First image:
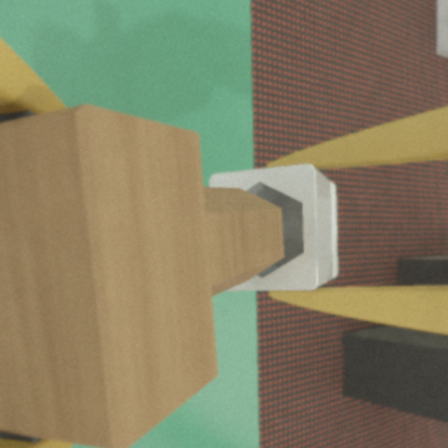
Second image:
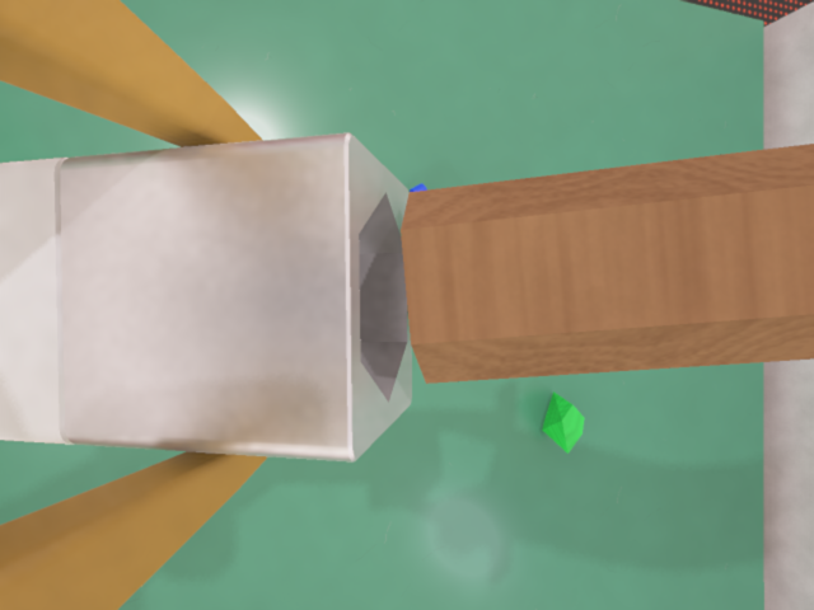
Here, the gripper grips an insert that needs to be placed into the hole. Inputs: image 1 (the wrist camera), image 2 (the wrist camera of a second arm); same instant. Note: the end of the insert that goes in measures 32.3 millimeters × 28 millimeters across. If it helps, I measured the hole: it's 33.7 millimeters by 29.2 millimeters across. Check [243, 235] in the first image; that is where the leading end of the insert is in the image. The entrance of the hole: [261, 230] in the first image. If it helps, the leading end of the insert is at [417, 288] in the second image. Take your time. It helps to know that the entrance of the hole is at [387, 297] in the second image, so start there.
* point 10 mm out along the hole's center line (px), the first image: [253, 229]
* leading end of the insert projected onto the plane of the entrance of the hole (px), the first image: [246, 235]
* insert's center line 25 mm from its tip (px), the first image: [214, 241]
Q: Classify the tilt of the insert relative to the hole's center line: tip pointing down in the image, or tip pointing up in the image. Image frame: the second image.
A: down
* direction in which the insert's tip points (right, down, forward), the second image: [-0.99, 0.09, 0.15]
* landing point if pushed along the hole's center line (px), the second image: [395, 288]
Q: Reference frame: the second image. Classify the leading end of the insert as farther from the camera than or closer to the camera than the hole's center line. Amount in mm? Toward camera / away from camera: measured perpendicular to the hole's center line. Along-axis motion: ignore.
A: 5 mm farther
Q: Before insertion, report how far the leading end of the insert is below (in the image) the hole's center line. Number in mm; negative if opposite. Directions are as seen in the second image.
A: -1
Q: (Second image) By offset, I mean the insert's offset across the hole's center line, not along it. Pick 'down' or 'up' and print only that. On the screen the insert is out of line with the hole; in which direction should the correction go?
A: down
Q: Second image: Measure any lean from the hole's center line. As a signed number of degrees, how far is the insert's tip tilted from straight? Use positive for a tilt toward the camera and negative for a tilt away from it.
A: +4.2°
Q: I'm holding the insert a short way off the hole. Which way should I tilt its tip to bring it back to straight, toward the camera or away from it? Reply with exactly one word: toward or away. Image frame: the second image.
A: away
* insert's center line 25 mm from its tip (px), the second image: [571, 274]
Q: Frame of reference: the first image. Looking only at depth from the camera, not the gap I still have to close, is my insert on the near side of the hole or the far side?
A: It's on the far side.
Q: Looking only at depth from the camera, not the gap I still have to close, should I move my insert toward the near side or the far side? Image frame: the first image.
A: Toward the near side.
